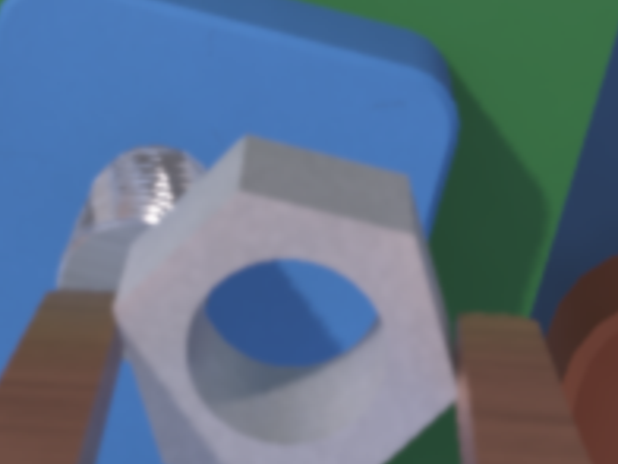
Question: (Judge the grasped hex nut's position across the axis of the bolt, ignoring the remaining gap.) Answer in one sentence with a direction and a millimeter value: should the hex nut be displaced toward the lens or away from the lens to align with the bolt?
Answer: It should be displaced 9 mm away from the lens.

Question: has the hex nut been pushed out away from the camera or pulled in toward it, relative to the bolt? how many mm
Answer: pulled in toward the camera, 9 mm

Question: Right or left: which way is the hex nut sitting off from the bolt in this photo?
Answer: right

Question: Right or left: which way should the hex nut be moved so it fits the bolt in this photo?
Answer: left
